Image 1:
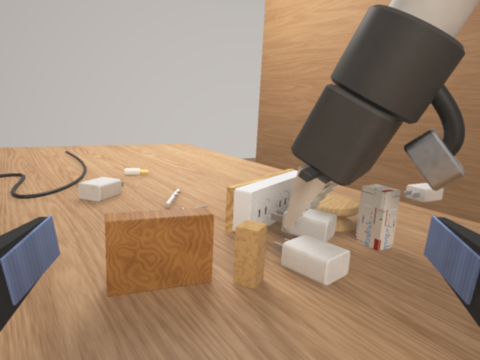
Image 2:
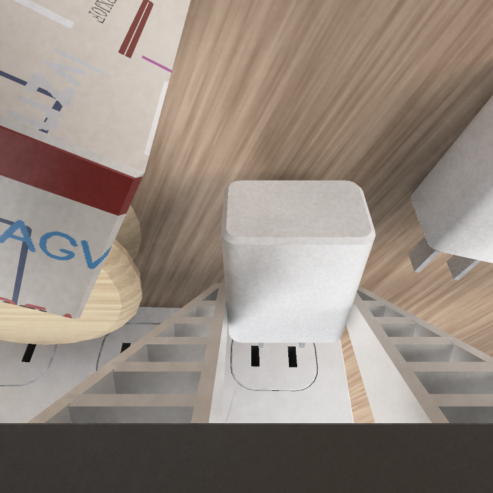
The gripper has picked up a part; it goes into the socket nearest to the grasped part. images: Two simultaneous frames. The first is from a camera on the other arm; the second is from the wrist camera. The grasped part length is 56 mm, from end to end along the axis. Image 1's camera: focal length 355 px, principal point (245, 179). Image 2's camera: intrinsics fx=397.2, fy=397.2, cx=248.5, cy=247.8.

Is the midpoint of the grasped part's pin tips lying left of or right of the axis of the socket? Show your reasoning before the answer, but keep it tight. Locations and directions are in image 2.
Tip at (280, 339), socket at (273, 356)
Gap along the axis ≈ 12.8 mm
Pushed straight in, it lands at (276, 357)
Its miss has a component of 3.1 px right
Scale that way ≈ 2.96 px/mm
Offset = 3.1 / 2.96 = 1.0 mm
So: right

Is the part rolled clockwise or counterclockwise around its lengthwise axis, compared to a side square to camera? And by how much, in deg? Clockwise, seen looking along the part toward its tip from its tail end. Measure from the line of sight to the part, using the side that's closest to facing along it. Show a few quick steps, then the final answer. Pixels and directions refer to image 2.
Across its tip, its midline runs from (258, 339) to (303, 339)
Square to the camera, that would run from (258, 336) to (303, 342)
So it's rolled about 9° counterclockwise
So: counterclockwise, 9°

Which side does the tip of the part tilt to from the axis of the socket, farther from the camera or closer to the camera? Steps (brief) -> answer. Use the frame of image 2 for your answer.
Tip at (280, 339)
50 mm back along its center line: (293, 225)
If it were straight, that would be at (304, 232)
The difference has a component of 4.5 px farther from the camera
At about 3.26 px/mm, that's 4.5 / 3.26 = 1.4 mm
Its tail end leans asin(1.4 / 50) = 2° that way, so its tip points closer to the camera
So: closer

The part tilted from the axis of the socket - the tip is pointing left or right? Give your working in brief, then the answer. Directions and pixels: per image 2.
Tip at (280, 339)
50 mm back along its center line: (293, 225)
If it were straight, that would be at (304, 232)
The difference has a component of 11.9 px left
At about 4.54 px/mm, that's 11.9 / 4.54 = 2.6 mm
Its tail end leans asin(2.6 / 50) = 3° that way, so its tip points right
So: right

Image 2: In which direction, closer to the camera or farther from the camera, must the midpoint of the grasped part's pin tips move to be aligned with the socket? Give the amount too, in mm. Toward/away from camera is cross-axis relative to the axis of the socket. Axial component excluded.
farther, 0.1 mm

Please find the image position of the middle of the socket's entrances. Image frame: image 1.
(262, 211)

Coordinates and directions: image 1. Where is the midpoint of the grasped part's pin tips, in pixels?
(273, 214)

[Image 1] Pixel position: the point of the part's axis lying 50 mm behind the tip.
(325, 227)

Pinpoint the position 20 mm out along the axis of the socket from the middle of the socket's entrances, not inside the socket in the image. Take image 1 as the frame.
(281, 216)

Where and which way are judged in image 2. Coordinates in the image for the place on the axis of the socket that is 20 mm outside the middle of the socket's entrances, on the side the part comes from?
(279, 327)

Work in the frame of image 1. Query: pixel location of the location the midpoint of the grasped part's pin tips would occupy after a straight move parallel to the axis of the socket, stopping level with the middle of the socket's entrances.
(262, 211)

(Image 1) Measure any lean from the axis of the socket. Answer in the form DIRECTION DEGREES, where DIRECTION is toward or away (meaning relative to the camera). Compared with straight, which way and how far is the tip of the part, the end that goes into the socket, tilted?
toward 3
